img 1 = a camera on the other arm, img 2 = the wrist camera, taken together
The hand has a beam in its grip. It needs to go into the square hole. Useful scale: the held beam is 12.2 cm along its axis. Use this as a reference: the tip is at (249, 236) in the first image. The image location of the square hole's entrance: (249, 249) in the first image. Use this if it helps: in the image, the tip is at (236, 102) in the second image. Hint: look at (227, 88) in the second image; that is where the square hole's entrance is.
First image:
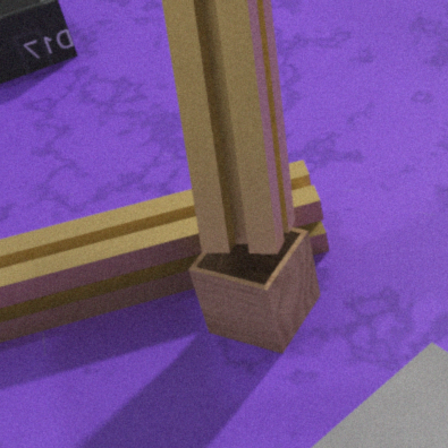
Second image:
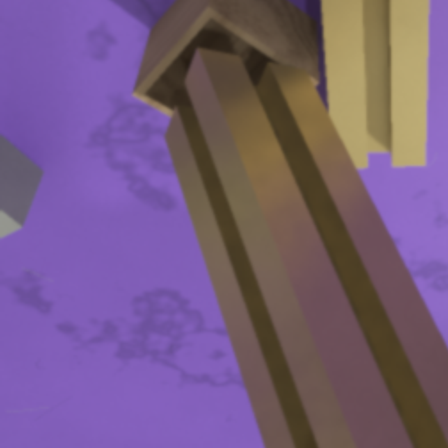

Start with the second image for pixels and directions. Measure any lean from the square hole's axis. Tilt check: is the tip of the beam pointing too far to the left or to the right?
left
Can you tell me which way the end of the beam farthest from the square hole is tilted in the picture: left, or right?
Right
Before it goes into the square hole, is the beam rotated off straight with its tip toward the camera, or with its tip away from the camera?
It's rotated with its tip toward the camera.
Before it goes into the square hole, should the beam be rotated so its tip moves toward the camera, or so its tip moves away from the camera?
It should be rotated so its tip moves away from the camera.
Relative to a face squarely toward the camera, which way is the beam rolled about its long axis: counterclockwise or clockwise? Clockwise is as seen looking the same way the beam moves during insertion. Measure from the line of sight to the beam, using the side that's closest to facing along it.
clockwise
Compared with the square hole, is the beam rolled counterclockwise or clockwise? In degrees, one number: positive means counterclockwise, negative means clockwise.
17
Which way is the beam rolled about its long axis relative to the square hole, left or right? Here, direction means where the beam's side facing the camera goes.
left
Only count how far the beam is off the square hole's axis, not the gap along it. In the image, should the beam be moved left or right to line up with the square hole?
Left
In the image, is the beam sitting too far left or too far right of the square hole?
Right
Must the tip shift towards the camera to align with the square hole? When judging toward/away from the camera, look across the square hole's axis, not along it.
yes
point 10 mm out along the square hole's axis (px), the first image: (241, 222)
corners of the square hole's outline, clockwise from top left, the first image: (234, 217), (300, 233), (264, 285), (196, 266)
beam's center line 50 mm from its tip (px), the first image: (224, 49)
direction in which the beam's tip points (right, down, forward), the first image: [0.04, 0.87, 0.49]
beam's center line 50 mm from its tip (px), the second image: (319, 302)
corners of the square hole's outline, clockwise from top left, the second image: (210, 17), (308, 82), (242, 151), (143, 94)
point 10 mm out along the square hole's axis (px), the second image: (224, 117)
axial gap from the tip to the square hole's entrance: 3.2 mm
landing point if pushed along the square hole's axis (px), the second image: (237, 93)
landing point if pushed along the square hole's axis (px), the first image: (251, 245)
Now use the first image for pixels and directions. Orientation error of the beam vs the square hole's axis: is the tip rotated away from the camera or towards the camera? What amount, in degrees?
towards, 16 degrees
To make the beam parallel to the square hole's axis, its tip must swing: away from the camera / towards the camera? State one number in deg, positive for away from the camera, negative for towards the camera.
16
